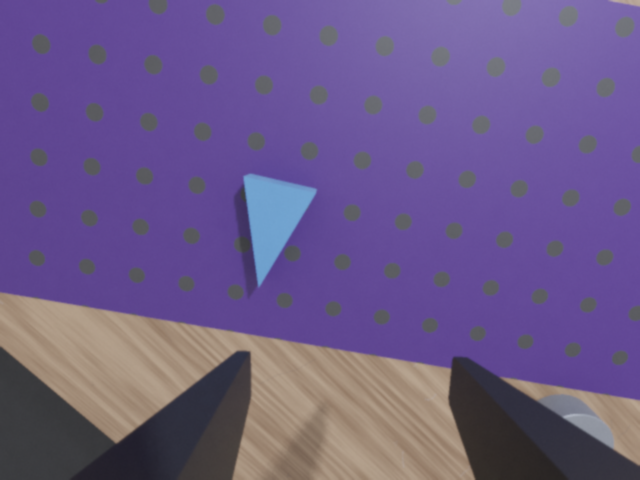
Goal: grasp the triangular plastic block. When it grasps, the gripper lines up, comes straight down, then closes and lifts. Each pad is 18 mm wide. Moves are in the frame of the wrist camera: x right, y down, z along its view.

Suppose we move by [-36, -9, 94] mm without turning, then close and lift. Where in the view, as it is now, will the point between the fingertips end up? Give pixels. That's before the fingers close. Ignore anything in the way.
[274, 305]

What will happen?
The fingers miss it, and close on air.

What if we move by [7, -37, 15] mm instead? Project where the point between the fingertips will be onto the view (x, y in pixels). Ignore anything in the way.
[365, 264]

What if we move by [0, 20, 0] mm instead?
[350, 433]

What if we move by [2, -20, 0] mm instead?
[355, 317]

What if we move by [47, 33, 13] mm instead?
[473, 451]

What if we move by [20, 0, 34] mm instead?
[392, 349]

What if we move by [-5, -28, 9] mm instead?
[335, 291]

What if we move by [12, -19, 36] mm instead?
[371, 305]
